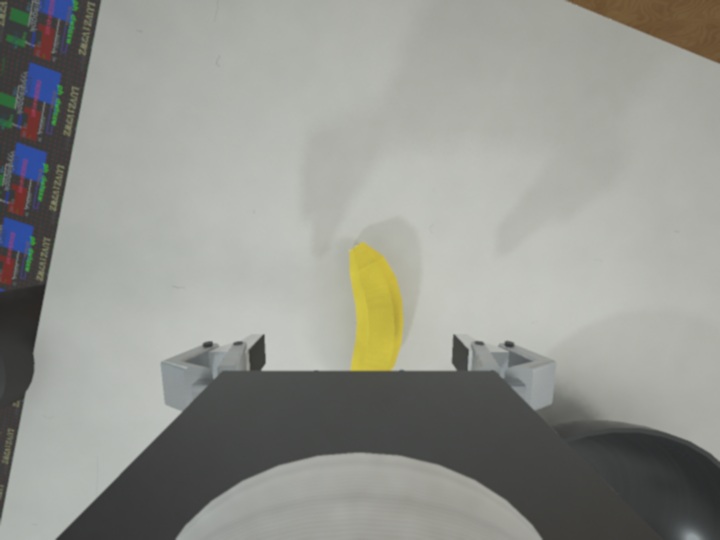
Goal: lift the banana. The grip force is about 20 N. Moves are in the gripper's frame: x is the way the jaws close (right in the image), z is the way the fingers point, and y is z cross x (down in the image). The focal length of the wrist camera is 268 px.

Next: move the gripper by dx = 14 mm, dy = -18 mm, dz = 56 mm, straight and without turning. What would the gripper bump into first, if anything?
The table

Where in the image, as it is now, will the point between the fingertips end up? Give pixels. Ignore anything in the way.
(377, 296)

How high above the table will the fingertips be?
-10 mm

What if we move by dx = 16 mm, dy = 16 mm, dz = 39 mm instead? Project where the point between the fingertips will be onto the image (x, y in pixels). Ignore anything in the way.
(380, 346)

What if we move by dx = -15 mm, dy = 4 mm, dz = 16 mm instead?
(335, 343)
